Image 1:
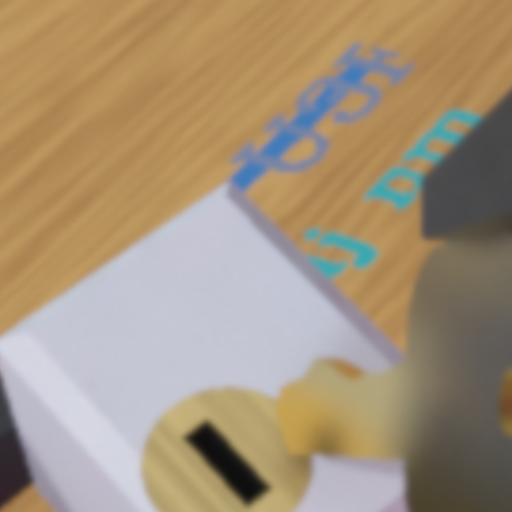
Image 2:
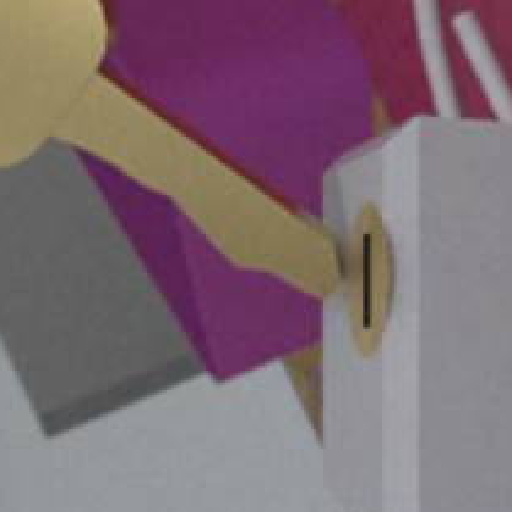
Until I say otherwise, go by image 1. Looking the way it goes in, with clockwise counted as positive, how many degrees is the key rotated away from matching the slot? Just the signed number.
+37

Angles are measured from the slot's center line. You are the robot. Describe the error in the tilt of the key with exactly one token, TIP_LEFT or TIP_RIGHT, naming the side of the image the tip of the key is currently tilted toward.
TIP_LEFT

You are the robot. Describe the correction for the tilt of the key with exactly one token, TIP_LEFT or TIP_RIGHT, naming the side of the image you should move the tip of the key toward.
TIP_RIGHT

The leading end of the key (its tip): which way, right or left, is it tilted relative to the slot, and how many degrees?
Left, 19°

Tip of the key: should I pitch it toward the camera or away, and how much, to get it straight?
Toward, 29°

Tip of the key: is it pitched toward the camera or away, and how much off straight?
Away, 29°

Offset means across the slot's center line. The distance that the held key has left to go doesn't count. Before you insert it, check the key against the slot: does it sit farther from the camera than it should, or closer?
Farther

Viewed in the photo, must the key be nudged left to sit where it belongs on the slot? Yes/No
Yes

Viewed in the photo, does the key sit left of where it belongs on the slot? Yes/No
No

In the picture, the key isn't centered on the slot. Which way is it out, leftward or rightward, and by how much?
Rightward, 5.5 mm
